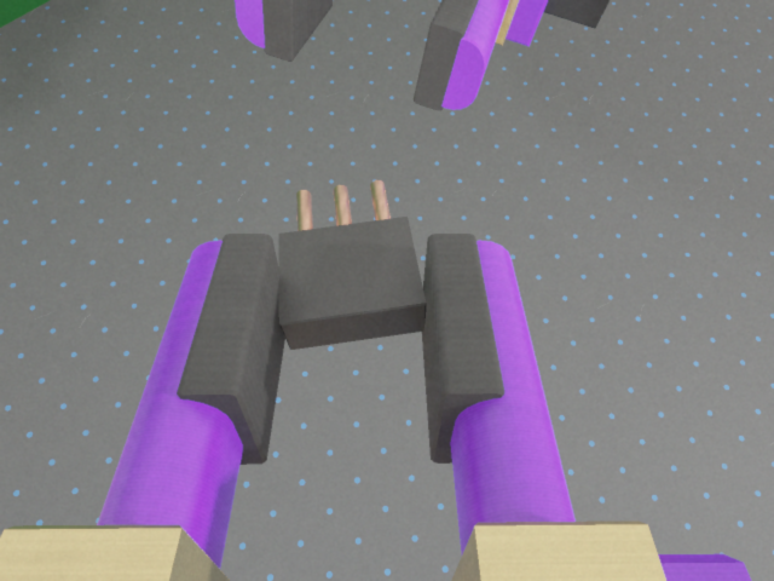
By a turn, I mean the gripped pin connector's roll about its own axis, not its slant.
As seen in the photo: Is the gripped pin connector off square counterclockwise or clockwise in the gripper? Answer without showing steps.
Counterclockwise
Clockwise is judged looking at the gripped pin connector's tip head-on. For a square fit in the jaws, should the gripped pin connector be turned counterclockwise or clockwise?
Counterclockwise
